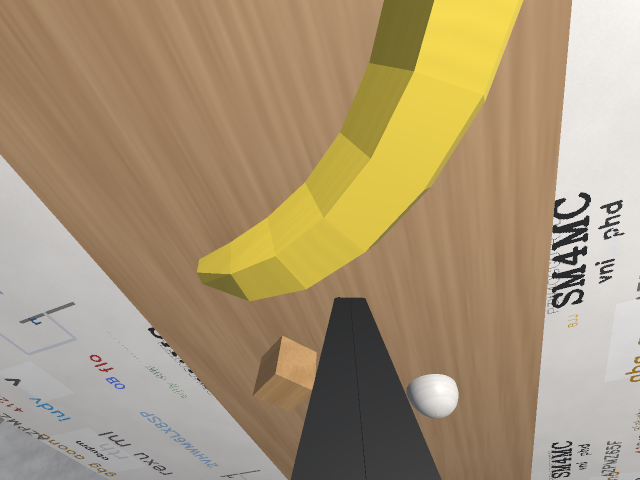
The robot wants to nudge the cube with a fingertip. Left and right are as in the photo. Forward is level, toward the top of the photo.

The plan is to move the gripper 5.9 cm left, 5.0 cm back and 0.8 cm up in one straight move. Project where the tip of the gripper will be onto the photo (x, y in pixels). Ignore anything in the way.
[236, 381]

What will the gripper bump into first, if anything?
The cube
